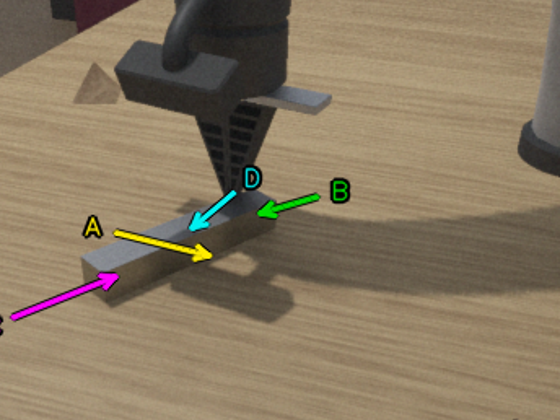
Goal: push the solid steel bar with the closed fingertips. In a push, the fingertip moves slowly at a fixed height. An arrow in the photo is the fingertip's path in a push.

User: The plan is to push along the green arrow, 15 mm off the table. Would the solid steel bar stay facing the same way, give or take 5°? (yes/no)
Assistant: yes

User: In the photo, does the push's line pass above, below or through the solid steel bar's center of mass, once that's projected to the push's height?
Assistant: Through it

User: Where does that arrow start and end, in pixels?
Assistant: From (316, 196) to (260, 213)
